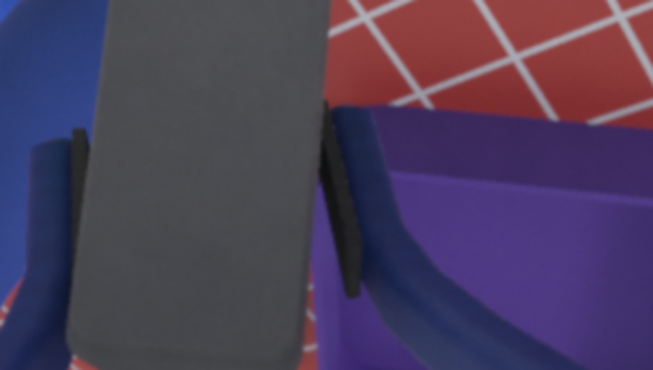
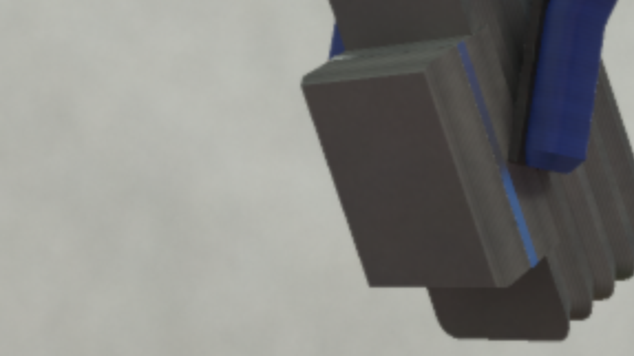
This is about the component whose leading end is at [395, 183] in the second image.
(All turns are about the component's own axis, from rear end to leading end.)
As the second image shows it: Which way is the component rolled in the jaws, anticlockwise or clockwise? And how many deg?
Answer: Anticlockwise, 12°
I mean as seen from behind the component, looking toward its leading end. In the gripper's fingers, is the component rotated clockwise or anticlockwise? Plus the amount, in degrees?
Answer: Clockwise, 12°
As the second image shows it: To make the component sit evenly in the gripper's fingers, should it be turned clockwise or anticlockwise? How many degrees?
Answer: Clockwise, 12°
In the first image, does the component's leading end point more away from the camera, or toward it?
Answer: Away
